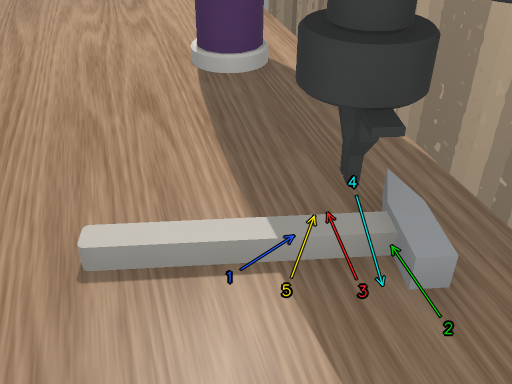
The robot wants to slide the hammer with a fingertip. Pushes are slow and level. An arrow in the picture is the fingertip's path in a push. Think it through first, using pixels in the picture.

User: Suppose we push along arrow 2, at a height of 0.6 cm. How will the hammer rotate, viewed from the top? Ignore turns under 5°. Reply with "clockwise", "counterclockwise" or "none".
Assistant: Center of mass: (390, 232)
Path: (440, 316) to (391, 246)
Looking along the push, its line passes 0.2 cm left of the center of mass.
That leaves almost no lever to turn it.
Answer: none
